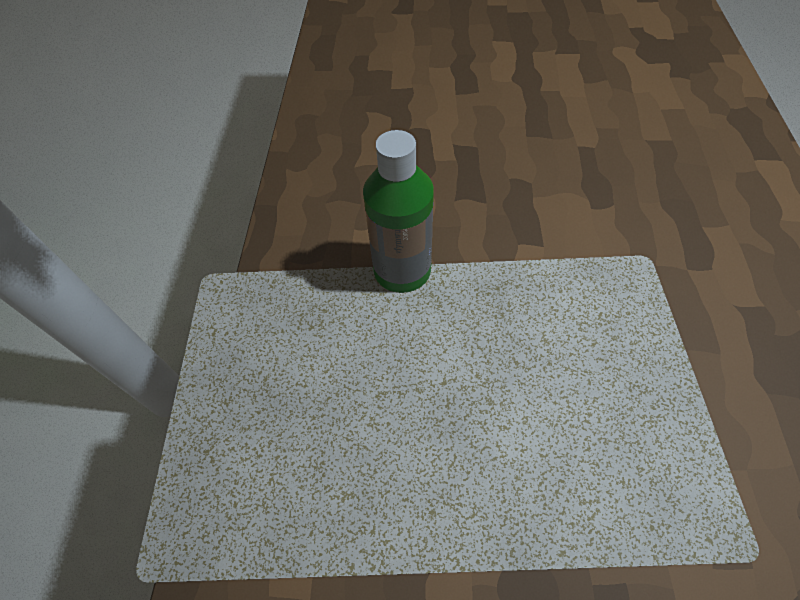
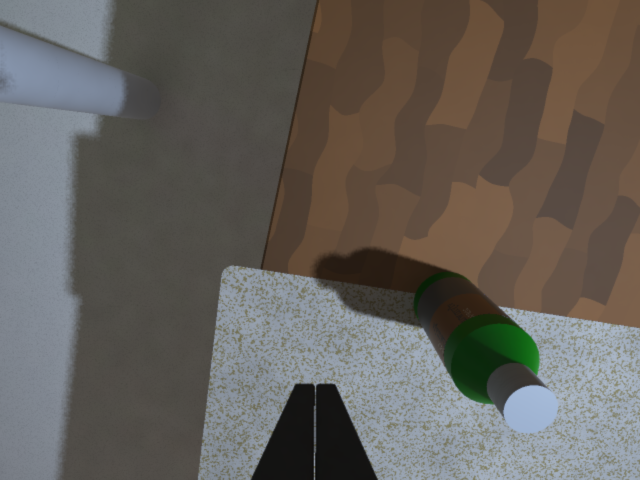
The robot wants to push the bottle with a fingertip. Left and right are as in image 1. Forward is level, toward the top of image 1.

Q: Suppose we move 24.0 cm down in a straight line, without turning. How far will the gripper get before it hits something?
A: All the way
